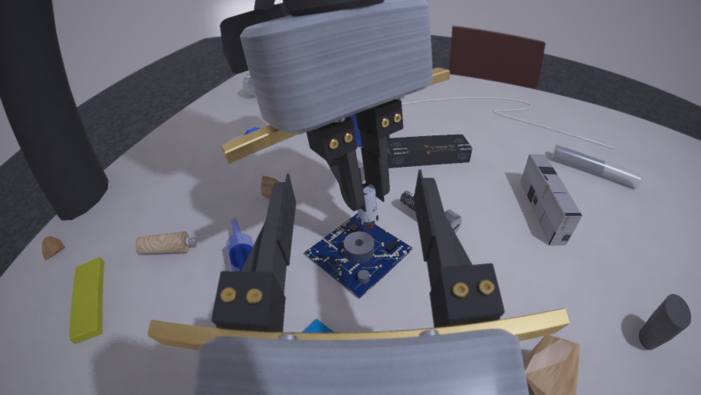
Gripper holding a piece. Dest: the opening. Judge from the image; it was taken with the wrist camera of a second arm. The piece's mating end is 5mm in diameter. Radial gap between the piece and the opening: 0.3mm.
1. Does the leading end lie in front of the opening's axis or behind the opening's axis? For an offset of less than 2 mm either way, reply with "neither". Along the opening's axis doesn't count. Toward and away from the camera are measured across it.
Behind
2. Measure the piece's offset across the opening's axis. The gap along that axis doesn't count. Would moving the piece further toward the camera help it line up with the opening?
Yes
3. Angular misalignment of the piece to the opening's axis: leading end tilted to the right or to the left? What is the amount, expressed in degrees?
6 degrees right
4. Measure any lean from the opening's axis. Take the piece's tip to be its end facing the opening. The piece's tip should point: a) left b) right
a
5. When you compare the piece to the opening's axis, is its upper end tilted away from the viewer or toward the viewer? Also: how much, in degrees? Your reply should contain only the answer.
3 degrees away
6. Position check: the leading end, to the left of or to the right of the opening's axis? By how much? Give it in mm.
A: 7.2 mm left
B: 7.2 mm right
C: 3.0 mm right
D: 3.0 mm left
B
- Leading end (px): [370, 228]
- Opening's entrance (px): [358, 242]
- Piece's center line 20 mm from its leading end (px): [366, 203]
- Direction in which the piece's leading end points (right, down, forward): [0.14, 0.79, 0.60]
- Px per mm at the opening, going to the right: 1.6
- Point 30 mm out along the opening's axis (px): [357, 206]
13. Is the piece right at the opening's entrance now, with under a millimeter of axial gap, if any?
Yes
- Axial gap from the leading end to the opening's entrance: 0.6 mm
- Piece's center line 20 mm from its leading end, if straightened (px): [370, 204]
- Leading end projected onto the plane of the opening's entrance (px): [370, 228]
